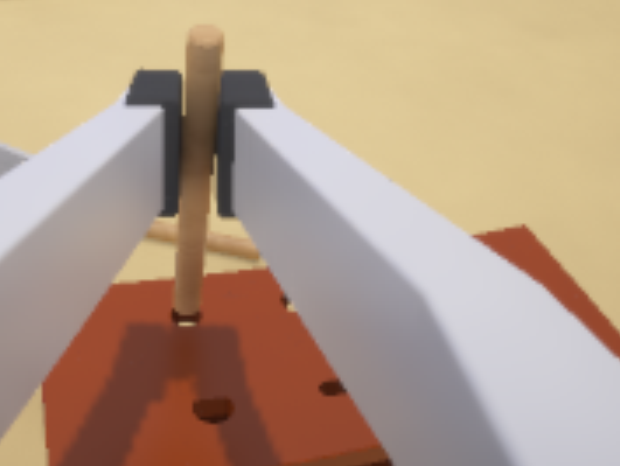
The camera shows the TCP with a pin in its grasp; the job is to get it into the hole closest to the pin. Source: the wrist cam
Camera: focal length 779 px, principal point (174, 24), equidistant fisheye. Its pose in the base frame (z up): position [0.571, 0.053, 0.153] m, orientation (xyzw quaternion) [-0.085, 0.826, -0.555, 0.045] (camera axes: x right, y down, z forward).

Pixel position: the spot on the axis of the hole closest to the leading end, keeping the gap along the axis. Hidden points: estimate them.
(186, 298)
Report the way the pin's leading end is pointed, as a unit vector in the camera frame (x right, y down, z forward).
[-0.03, 0.83, 0.56]
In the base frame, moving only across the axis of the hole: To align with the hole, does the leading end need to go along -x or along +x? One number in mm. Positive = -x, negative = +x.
-0.4
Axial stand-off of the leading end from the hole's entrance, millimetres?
5.1 mm
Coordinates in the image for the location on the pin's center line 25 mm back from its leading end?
(192, 233)
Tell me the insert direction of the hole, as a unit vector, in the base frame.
[0.00, 0.00, -1.00]
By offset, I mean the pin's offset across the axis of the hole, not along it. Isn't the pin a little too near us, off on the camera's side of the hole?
Yes
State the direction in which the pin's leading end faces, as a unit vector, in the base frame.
[0.05, -0.20, -0.98]
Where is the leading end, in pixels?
(186, 306)
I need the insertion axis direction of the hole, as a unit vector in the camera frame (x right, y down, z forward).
[-0.02, 0.93, 0.38]
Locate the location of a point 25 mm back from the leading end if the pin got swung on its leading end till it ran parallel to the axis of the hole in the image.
(190, 215)
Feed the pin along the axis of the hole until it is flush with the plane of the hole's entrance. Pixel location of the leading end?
(186, 322)
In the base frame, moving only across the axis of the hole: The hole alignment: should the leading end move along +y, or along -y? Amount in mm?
2.4 mm -y
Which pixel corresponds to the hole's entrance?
(186, 315)
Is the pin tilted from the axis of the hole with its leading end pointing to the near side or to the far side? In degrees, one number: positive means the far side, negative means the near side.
+12
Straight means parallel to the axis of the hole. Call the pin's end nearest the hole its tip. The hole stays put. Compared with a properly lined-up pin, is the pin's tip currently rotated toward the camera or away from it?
The tip is rotated 12° away from the camera.
